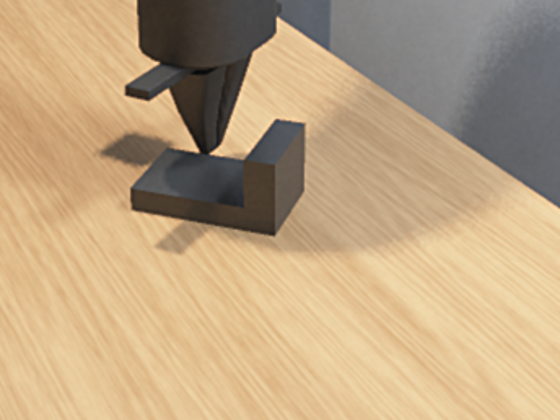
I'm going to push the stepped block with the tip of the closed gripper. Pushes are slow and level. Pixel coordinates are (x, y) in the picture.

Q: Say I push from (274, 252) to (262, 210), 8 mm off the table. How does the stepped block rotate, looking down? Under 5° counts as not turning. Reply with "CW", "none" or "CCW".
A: CCW
